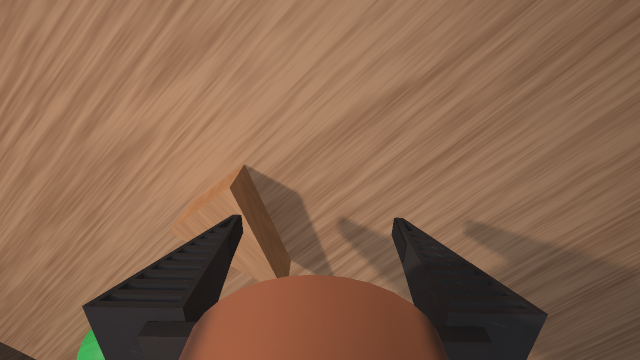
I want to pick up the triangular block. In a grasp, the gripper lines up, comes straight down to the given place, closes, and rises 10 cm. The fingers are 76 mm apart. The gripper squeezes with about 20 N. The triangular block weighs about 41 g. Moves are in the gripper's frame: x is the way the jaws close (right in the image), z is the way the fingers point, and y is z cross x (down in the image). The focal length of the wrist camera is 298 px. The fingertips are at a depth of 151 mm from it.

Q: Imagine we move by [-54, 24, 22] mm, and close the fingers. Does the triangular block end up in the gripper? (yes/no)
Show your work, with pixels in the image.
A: Open fingertips: [165, 235] and [291, 237]
Their height above the table: 31 mm
Way in: clear.
The fingers overlap it by 4 mm from their tips.
Width at the pads: 43 mm
Once gripped, the pads press on it about 15° from head-on.
Weight: about 41 g
Center of mass: [237, 225], 7 mm horizontally from the middle of where it's gripped
The pads can hold that.
Answer: yes

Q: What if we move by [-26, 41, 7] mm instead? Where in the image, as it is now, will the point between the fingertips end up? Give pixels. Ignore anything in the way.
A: [272, 276]

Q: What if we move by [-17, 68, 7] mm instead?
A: [288, 310]

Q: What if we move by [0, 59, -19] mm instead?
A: [315, 338]
